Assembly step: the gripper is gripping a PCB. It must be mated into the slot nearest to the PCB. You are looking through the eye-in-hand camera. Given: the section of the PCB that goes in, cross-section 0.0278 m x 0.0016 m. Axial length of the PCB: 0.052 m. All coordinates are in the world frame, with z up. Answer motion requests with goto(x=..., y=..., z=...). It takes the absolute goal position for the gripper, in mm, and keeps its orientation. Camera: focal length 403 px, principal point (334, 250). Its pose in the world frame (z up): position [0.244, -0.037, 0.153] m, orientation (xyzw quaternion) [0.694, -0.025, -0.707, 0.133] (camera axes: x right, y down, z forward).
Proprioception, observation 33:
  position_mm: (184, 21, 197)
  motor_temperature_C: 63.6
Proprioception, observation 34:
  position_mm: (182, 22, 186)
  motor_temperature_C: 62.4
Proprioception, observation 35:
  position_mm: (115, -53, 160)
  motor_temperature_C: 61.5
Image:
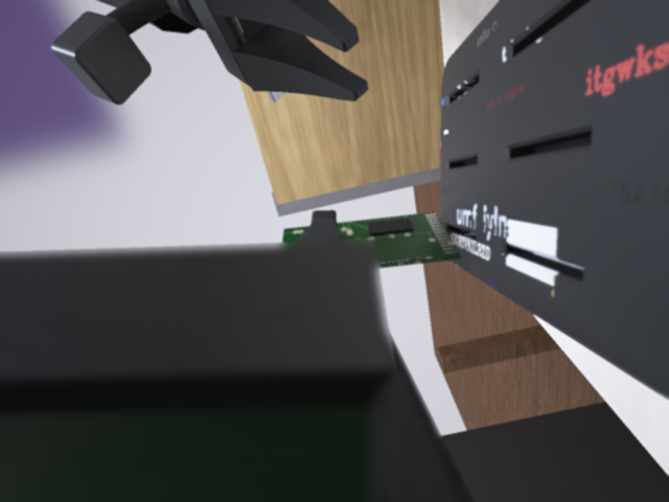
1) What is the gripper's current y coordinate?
-53

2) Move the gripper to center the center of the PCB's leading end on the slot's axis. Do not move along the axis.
goto(x=120, y=-52, z=160)
